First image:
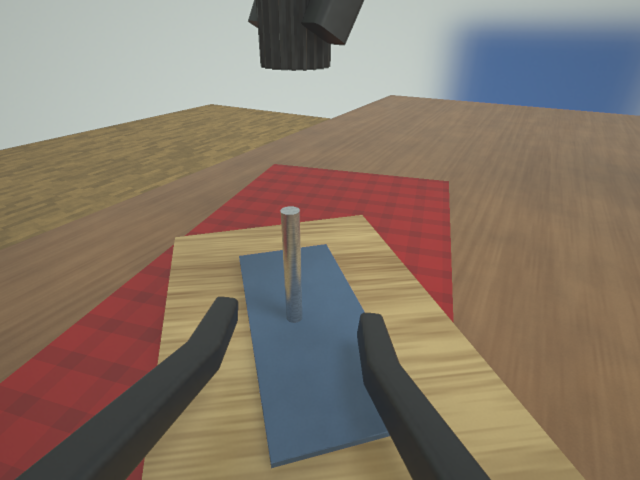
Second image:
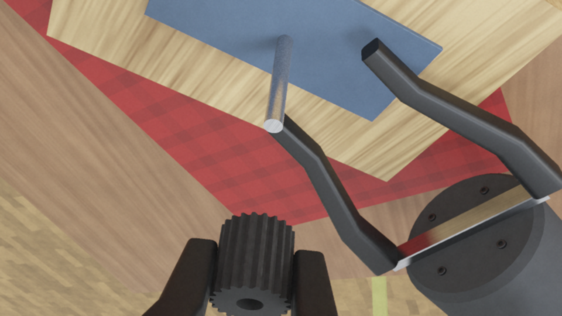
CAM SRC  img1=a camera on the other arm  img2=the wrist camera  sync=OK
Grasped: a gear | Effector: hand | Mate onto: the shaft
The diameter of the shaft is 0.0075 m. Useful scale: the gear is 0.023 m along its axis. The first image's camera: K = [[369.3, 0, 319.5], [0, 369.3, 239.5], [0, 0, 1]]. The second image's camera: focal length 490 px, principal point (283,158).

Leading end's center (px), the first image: (295,66)
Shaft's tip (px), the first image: (290,210)
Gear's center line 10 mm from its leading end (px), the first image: (294,31)
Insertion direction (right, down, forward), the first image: [0.00, 0.87, 0.50]
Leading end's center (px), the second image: (258,232)
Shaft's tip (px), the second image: (273,126)
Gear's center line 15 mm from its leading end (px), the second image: (253,277)
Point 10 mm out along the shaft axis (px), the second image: (270,145)
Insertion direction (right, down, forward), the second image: [0.09, -0.75, 0.66]
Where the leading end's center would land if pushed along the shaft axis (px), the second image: (274,118)
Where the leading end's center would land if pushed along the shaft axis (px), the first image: (299,207)

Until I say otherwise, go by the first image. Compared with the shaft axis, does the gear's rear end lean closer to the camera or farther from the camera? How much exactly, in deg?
1 deg closer

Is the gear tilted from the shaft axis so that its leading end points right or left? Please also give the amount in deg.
0 deg

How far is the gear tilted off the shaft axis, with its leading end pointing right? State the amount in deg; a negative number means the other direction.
0

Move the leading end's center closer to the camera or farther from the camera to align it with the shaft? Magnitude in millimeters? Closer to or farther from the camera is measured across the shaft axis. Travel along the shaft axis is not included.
2 mm closer

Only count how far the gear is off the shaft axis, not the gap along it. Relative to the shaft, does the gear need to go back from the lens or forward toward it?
Forward toward the lens, 2 mm.
